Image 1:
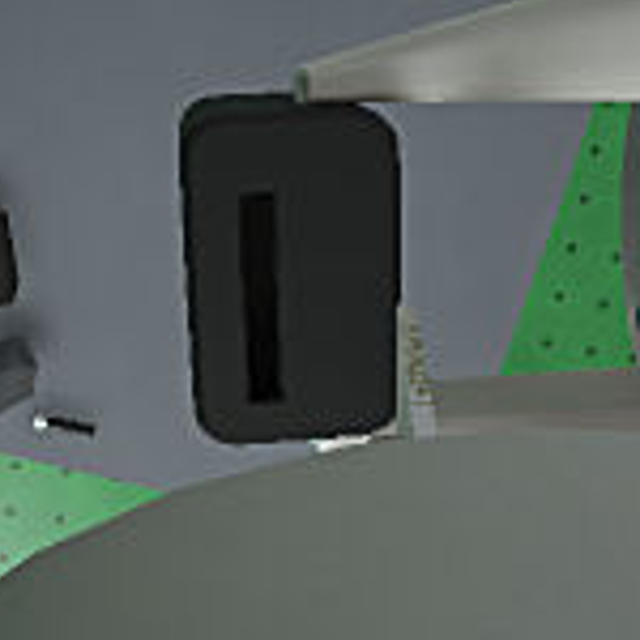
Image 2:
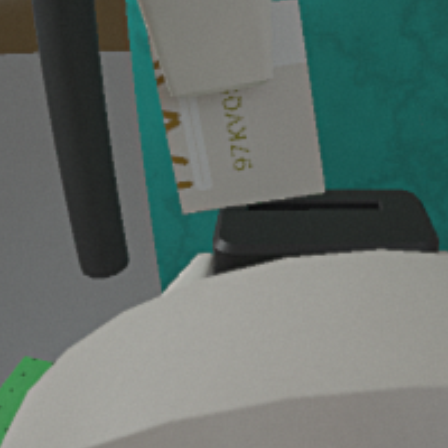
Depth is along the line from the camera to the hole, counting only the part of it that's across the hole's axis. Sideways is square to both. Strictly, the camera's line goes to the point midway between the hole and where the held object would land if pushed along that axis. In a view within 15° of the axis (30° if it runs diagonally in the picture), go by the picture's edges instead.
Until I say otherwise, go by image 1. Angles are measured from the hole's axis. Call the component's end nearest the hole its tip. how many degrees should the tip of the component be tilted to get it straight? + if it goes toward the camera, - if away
-5°

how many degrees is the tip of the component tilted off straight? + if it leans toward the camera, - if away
+5°

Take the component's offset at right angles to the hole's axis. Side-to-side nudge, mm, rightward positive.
-10.6 mm

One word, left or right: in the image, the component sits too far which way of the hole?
right

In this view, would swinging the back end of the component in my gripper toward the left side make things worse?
Yes

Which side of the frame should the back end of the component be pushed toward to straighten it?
Right

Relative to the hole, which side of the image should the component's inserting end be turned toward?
Left

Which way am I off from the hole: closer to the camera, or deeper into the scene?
Deeper into the scene.

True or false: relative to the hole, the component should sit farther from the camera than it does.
False
